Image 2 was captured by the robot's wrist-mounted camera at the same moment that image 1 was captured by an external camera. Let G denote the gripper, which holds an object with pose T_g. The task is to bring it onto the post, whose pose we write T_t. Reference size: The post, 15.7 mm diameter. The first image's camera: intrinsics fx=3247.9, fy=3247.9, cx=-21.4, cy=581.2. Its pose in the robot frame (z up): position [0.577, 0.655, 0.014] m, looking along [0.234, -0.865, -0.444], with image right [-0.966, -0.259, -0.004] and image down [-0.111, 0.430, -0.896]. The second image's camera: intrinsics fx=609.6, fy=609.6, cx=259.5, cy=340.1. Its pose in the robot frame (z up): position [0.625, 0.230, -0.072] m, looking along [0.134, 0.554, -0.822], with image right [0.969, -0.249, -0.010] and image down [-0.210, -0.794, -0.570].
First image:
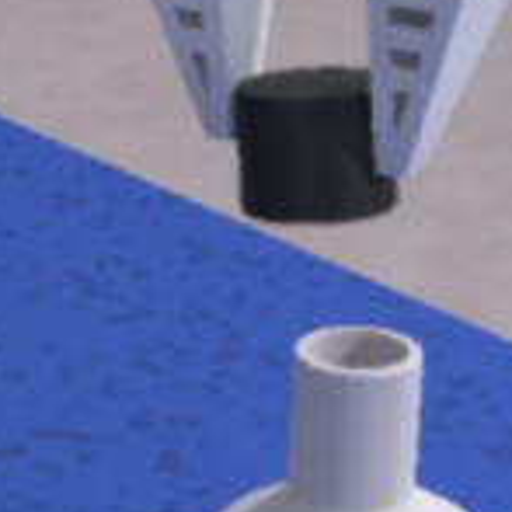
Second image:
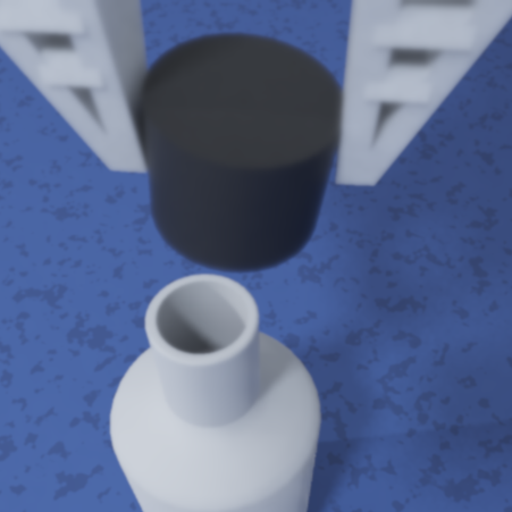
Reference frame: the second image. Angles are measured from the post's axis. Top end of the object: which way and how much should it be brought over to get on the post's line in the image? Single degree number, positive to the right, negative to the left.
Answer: -6°
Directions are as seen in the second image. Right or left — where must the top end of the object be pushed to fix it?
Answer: It must be pushed to the left.
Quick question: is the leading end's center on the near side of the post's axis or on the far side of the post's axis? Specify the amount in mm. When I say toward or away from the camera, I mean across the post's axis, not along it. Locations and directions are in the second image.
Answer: Far side, 1.2 mm
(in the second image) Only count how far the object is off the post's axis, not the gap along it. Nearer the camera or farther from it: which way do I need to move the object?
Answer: Nearer the camera.
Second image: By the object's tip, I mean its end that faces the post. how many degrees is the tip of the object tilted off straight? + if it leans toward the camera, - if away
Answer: -5°
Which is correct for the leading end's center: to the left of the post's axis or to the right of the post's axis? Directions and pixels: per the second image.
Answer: Right
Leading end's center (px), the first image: [318, 207]
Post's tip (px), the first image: [358, 349]
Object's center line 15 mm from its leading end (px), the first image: [315, 85]
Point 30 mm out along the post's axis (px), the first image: [370, 117]
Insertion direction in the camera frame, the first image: [0.00, 0.90, 0.44]
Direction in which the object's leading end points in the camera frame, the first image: [0.06, 0.94, 0.34]
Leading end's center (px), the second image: [234, 207]
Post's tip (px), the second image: [202, 316]
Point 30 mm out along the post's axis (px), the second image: [175, 132]
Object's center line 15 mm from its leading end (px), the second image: [245, 97]
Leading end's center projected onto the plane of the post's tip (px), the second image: [240, 305]
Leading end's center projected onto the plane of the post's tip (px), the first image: [312, 346]
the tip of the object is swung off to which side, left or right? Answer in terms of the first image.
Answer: right
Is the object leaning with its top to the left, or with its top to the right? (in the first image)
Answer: Top to the left
